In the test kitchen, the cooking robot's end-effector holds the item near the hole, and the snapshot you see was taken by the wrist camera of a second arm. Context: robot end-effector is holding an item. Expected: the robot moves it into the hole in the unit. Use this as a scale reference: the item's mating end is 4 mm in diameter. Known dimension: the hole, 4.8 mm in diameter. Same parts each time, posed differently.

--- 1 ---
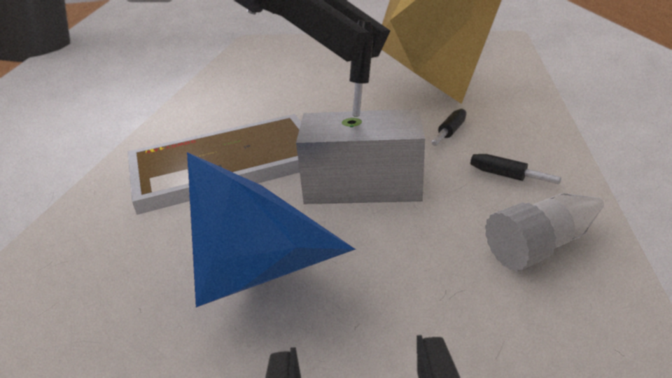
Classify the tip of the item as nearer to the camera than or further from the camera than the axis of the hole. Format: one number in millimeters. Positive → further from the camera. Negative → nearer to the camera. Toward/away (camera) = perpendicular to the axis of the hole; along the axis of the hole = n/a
1.7
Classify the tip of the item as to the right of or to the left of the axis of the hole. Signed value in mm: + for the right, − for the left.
2.2

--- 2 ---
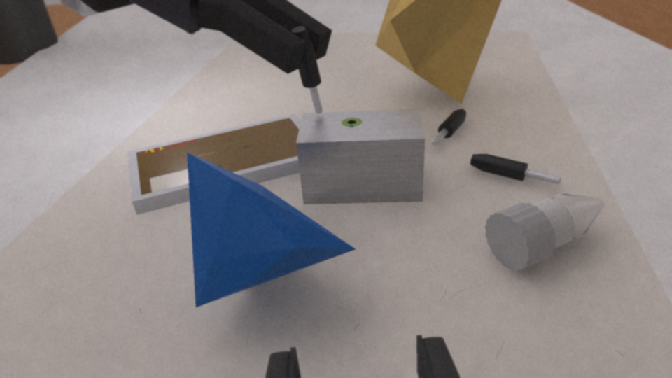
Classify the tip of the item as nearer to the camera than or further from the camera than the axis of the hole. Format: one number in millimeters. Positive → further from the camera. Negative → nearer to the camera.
11.1
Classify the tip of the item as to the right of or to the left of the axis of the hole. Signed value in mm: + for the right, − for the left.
-16.7

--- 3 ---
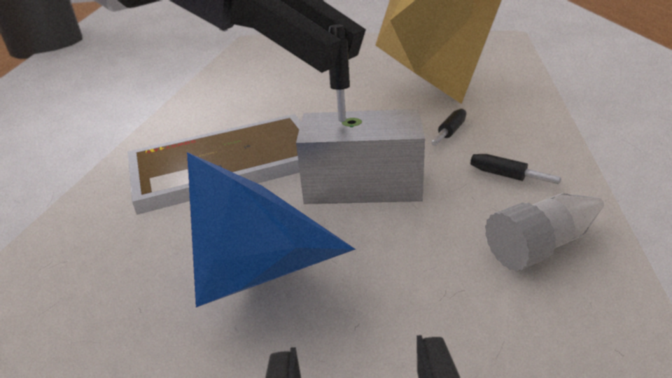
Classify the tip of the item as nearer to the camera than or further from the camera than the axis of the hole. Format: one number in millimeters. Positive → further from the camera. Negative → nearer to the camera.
-2.5
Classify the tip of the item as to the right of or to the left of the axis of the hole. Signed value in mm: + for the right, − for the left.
-4.9

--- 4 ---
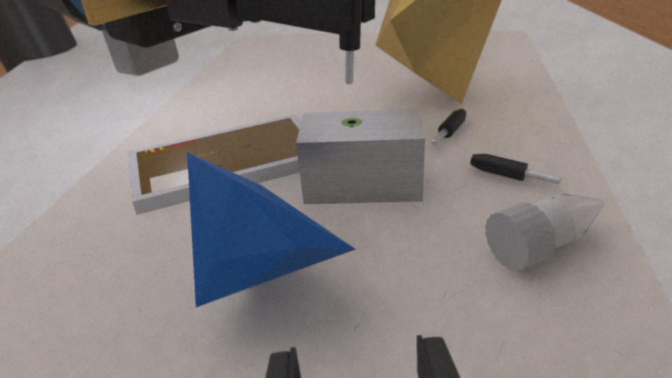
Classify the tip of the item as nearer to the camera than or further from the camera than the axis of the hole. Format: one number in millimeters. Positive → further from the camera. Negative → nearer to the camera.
-3.0
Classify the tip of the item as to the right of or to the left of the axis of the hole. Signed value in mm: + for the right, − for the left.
-0.4

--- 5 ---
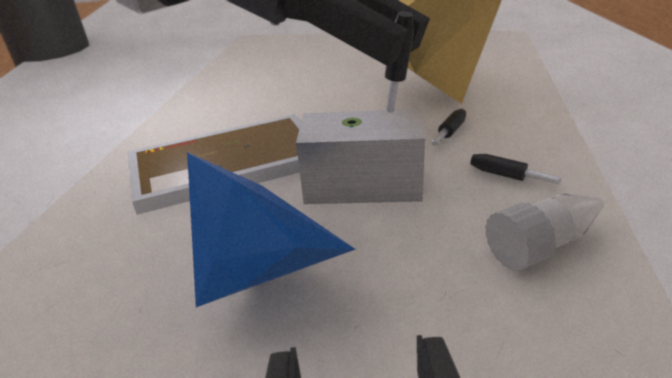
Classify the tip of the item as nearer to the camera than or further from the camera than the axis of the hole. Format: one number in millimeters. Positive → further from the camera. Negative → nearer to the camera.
-11.2
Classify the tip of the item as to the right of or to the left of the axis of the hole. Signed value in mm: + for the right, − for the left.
19.1
